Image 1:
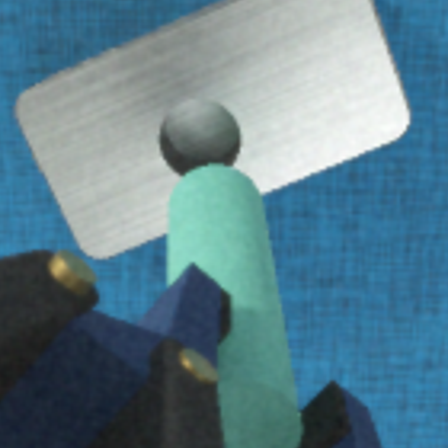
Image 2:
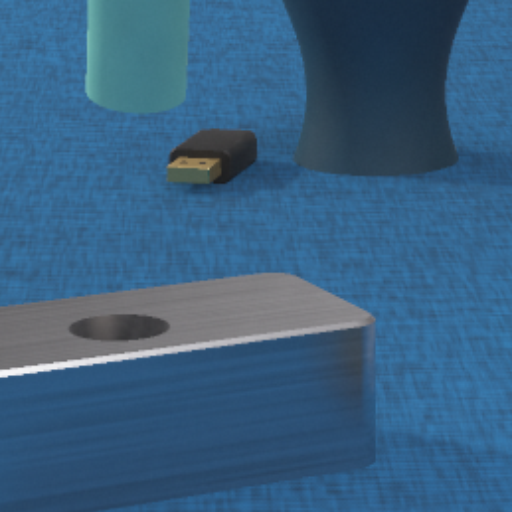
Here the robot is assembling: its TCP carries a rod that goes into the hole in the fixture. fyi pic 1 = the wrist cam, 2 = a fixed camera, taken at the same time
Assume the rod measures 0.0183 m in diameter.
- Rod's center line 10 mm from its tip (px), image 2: (137, 41)
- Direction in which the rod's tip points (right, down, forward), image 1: [-0.06, -0.57, 0.82]
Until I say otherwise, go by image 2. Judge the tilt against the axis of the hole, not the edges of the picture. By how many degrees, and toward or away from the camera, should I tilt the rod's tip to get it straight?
13 degrees, toward the camera.
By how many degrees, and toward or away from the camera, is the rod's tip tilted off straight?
13 degrees, away from the camera.
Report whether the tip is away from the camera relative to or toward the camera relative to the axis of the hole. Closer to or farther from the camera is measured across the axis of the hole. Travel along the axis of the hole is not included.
Toward
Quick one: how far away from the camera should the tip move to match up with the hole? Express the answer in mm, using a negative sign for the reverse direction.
6
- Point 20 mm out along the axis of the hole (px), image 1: (197, 156)
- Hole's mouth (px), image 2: (119, 327)
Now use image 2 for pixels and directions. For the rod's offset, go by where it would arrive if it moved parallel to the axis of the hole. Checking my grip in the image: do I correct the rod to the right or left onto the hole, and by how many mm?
Left, 4 mm
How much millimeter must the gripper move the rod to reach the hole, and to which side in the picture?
4 mm to the left
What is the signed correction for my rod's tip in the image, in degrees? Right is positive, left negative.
3°
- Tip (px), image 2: (136, 92)
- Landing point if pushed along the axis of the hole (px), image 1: (219, 164)
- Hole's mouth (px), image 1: (200, 140)
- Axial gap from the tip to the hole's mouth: 46 mm
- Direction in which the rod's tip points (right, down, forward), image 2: [-0.08, 0.85, 0.52]
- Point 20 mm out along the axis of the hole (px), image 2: (116, 224)
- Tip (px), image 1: (215, 209)
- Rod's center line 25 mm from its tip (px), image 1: (221, 274)
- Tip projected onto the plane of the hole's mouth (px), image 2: (143, 334)
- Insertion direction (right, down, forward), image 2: [0.00, 0.95, 0.31]
